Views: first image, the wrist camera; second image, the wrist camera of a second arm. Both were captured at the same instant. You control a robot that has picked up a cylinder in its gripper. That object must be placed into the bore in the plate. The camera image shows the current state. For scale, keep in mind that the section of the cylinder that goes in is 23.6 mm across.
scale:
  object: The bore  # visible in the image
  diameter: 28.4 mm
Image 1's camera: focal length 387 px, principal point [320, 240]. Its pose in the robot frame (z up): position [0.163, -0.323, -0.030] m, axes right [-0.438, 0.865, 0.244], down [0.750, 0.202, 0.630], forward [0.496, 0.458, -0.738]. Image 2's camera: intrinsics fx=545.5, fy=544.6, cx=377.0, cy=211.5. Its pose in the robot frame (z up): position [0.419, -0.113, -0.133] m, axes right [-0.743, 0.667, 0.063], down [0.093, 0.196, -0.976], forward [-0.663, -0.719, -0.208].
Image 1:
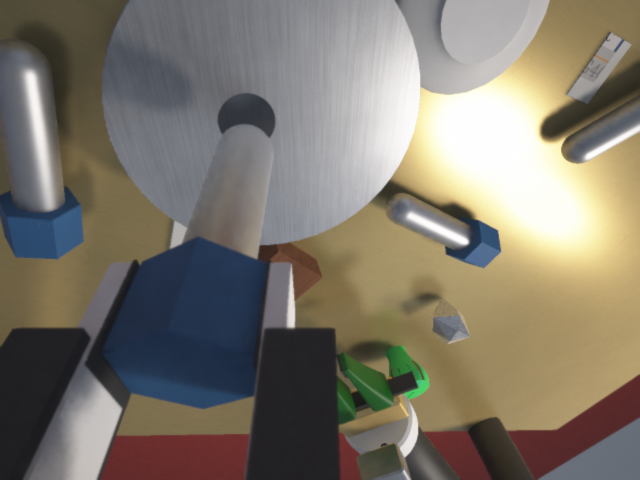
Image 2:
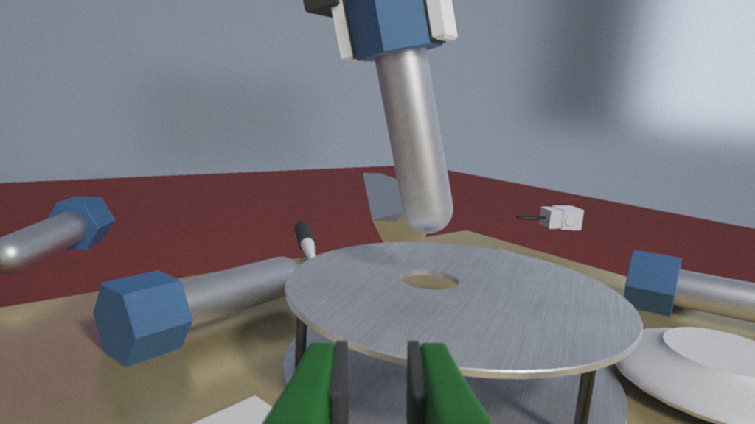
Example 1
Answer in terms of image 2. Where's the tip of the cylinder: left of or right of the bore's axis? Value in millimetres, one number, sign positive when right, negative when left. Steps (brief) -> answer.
Tip at [431, 232], bore at [429, 279]
Gap along the axis ≈ 22.8 mm
Pushed straight in, it lands at [428, 277]
Its miss has a component of 1.6 px left
Scale that way ≈ 2.09 px/mm
Offset = 1.6 / 2.09 = 0.8 mm
So: -0.8

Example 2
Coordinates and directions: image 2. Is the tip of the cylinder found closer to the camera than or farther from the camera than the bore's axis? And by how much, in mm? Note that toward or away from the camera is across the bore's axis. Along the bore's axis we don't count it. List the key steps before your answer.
Image 2: tip at [431, 232], bore at [429, 279]
Image 1: tip at [249, 139], bore at [247, 122]
Let g be the gap along the axis, d the offset away from image 2's camera, and s the offset to the right in image 2
s ≈ -0.8 mm
In image 2 it looks 22.3 mm out along the axis: 0.95 g + 0.32 d = 22.3
In image 1 it looks 7.2 mm out along the axis: 0.4 g - 0.91 d - 0.12 s = 7.2
Solving: g = 22.7 mm, d = 2.2 mm
So: farther, 2.2 mm
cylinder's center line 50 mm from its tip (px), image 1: [230, 210]
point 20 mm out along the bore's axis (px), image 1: [251, 139]
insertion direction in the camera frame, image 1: [-0.24, -0.63, 0.74]
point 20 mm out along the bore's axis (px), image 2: [433, 239]
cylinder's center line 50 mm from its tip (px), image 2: [413, 127]
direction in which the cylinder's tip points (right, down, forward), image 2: [0.19, 0.97, 0.18]
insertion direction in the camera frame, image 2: [-0.06, 0.98, 0.21]
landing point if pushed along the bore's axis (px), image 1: [244, 118]
